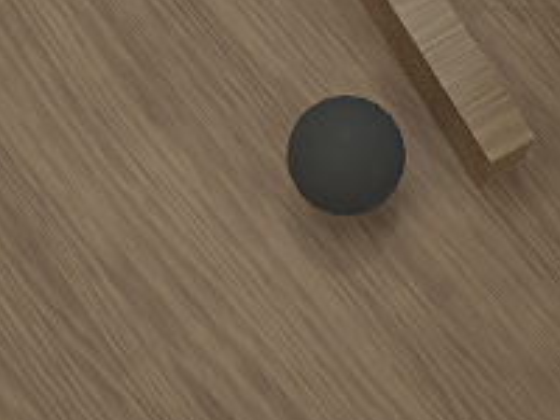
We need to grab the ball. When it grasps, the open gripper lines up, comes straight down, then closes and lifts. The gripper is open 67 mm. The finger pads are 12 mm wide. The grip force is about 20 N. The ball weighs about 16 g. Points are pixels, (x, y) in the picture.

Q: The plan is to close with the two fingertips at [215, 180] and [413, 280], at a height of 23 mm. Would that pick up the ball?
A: No
